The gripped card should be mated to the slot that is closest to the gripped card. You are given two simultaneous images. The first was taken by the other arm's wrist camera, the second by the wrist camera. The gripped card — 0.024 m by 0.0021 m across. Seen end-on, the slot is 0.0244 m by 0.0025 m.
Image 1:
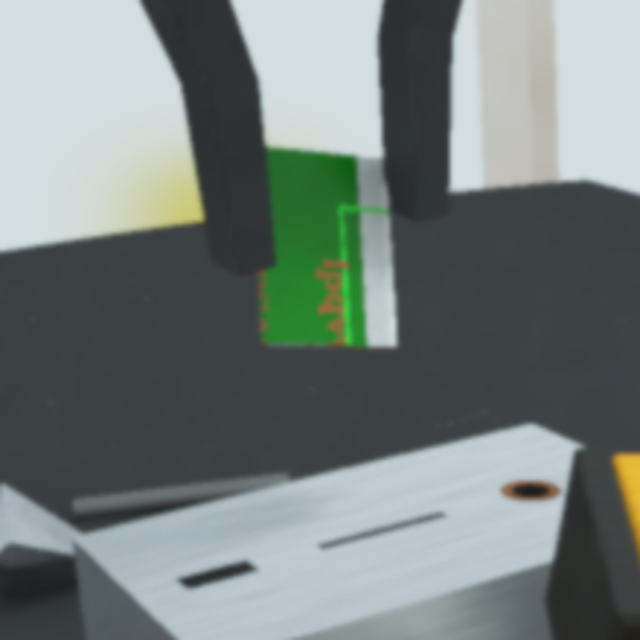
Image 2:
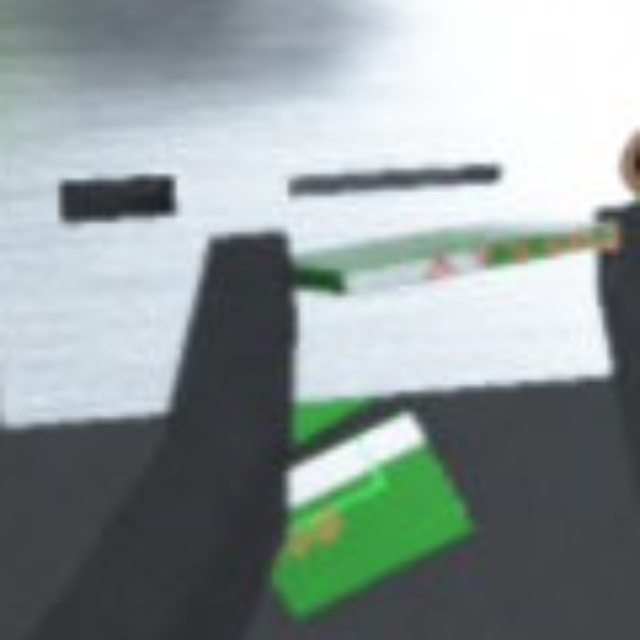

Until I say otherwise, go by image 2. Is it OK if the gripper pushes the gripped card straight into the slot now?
No. Swing the gripped card's tail end 15° left and 16° farther from the camera, pivoting on its leading end. Turn it 4° clockwise, as seen from its tail end. Move the gripped card 4.2 mm right and 5.8 mm farther from the camera. Then guide it straight in.
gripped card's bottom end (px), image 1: [330, 345]
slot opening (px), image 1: [383, 530]
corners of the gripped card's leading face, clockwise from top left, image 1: [261, 345], [268, 343], [396, 346], [389, 348]
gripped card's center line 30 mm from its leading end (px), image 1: [320, 164]
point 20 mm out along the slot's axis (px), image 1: [378, 416]
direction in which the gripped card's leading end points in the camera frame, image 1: [0.05, 1.00, 0.08]
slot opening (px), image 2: [397, 180]
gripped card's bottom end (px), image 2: [377, 250]
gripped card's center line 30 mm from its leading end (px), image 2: [477, 257]
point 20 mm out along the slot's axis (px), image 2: [420, 244]
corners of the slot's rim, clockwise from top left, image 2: [287, 176], [504, 162], [505, 183], [288, 197]
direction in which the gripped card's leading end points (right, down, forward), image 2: [-0.36, 0.05, 0.93]
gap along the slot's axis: 32.0 mm
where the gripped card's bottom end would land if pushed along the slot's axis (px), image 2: [346, 145]
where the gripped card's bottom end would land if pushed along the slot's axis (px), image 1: [341, 529]
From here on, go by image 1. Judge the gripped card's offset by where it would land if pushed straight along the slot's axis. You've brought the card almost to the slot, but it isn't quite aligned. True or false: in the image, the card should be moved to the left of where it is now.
False
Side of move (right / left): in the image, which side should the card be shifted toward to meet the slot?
Right
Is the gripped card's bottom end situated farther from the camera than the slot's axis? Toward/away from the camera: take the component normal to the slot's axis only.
yes
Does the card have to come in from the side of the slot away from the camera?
Yes
